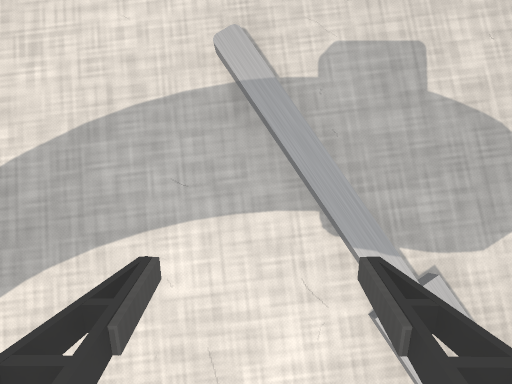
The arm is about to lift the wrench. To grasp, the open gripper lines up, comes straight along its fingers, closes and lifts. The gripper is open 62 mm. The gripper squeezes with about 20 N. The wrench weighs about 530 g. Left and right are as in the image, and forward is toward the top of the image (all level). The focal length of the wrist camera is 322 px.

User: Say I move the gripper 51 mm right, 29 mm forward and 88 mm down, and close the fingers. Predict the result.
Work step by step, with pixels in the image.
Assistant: Open fingertips: [292, 204] and [397, 204]
Their height above the table: 10 mm
Way in: clear.
The fingers overlap it by 4 mm from their tips.
They meet a corner or a slope.
That's too steep for friction to hold.
Answer: It slips out of the fingers as they lift.

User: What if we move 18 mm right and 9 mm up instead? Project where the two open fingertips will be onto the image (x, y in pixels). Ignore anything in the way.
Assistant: [213, 270] and [431, 270]

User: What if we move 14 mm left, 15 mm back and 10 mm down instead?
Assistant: [126, 310] and [309, 310]

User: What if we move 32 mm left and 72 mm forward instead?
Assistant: [76, 55] and [254, 54]

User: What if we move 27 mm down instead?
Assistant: [182, 261] and [337, 261]

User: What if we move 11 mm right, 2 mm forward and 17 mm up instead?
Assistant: [182, 266] and [418, 266]

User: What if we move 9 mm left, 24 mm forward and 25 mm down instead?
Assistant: [159, 200] and [313, 199]

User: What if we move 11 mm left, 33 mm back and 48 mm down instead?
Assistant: [166, 332] and [304, 333]

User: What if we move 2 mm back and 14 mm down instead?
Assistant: [172, 270] and [346, 270]
